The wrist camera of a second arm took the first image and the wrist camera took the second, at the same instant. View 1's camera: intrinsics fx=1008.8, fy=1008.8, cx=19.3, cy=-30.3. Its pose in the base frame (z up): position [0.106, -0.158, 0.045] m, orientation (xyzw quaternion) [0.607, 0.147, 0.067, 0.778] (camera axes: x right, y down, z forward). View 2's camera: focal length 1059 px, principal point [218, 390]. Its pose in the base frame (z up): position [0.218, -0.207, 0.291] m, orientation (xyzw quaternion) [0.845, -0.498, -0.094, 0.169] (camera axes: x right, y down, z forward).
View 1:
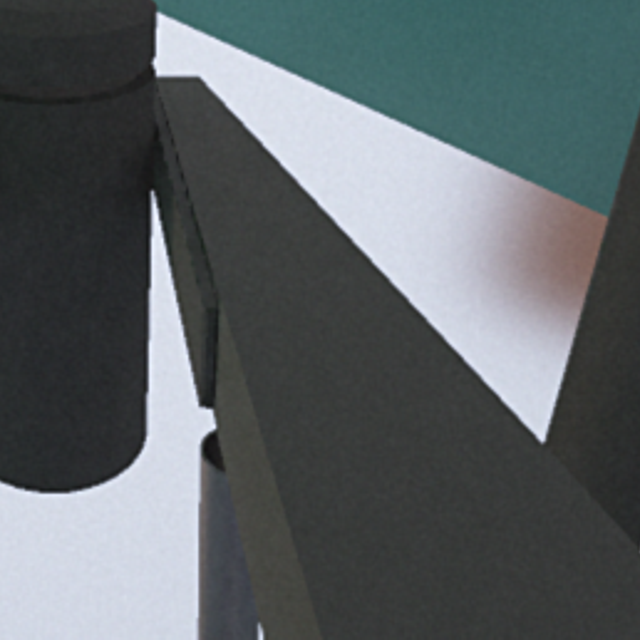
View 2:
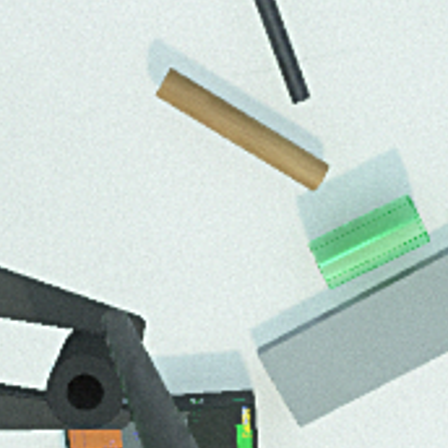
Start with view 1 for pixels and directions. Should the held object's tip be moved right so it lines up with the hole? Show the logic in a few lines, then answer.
Tip at [232, 451], hole at [51, 427]
Gap along the axis ≈ 5.0 mm
Pushed straight in, it lands at [234, 400]
Its miss has a component of 182.5 px right
Scale that way ≈ 12.15 px/mm
Offset = 182.5 / 12.15 = 15.0 mm
Answer: No

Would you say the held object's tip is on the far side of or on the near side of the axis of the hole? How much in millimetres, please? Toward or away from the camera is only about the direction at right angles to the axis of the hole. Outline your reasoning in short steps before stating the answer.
View 1: tip at [232, 451], hole at [51, 427]
View 2: tip at [115, 323], hole at [85, 392]
Let g be the gap along the axis, d the offset away from view 1's camera, and s the offset to the right in view 1
s ≈ 15.0 mm
In view 1 it looks 1.7 mm out along the axis: 0.79 g - 0.61 d + 0.06 s = 1.7
In view 2 it looks 2.0 mm across the axis (right is positive): 0.98 d - 0.21 s = 2.0
Solving: g = 5.1 mm, d = 5.3 mm
Answer: 5.3 mm to the far side

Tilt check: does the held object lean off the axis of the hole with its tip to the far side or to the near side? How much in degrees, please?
6° to the near side

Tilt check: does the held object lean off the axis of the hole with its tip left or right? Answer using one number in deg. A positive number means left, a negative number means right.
+2
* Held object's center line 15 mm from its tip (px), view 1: [229, 581]
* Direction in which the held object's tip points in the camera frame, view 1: [-0.05, -0.94, -0.33]
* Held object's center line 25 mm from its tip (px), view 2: [125, 346]
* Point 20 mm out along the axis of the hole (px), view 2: [77, 419]
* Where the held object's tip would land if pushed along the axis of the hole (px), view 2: [116, 318]

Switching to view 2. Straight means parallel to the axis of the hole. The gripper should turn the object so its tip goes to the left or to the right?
So the tip goes to the right.

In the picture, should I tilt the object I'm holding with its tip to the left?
No
